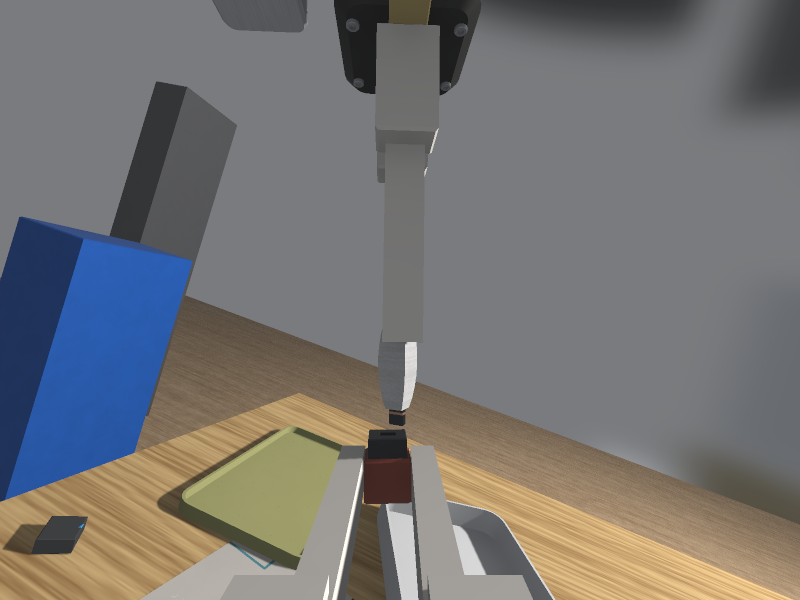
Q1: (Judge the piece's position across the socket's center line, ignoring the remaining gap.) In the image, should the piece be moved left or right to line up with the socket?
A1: Left

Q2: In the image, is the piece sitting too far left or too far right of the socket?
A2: Right
